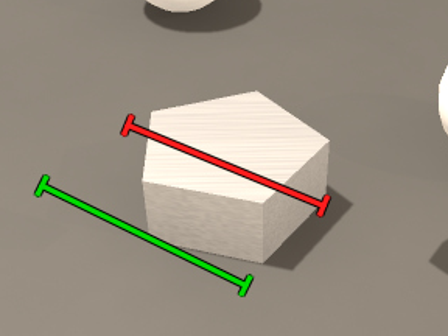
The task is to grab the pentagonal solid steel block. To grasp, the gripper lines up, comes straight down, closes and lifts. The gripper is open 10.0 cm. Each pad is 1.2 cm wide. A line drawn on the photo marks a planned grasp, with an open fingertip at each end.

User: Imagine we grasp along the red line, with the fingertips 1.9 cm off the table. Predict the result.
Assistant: It's held firmly, and lifts cleanly.
